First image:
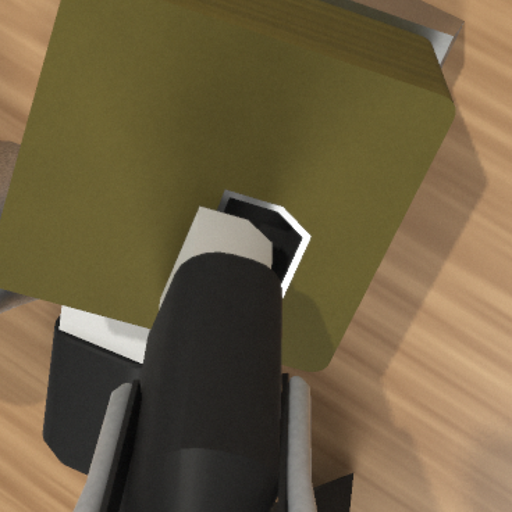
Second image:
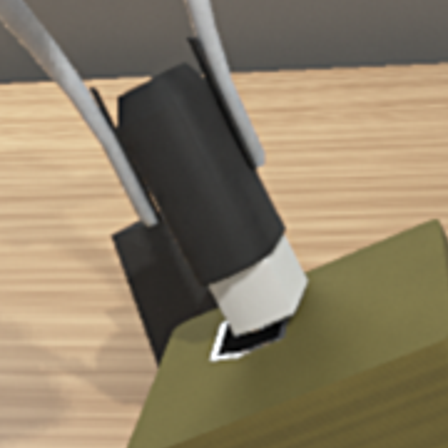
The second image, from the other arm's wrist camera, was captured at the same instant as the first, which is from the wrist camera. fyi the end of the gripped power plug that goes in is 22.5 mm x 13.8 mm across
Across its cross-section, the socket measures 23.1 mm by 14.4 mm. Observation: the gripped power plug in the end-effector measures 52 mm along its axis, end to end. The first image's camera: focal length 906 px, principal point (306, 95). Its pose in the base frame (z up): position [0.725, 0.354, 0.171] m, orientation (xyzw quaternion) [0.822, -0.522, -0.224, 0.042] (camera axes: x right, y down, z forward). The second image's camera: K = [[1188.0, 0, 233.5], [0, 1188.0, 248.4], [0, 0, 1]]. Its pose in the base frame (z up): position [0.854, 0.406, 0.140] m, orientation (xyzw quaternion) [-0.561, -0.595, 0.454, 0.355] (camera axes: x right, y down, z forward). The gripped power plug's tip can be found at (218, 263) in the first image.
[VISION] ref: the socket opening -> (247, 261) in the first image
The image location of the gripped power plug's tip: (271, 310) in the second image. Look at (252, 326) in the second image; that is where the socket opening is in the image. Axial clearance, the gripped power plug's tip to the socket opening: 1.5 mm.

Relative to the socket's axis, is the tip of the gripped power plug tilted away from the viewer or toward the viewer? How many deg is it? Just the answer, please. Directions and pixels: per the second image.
toward, 7°

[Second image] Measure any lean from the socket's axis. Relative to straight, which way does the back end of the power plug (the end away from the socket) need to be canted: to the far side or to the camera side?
Camera side
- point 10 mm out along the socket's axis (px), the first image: (245, 299)
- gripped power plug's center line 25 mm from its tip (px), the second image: (215, 201)
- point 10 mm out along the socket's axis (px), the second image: (230, 285)
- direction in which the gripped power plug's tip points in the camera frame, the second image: [0.46, 0.88, 0.14]
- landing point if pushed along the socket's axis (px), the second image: (274, 316)
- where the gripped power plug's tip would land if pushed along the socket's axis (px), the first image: (218, 258)

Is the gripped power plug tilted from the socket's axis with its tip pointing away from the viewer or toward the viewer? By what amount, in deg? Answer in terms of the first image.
toward, 7°

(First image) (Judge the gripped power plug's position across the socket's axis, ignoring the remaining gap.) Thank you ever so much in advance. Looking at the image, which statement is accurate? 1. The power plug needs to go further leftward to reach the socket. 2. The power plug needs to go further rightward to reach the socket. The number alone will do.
2

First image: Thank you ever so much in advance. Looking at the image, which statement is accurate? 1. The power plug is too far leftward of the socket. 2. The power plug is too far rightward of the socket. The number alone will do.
1
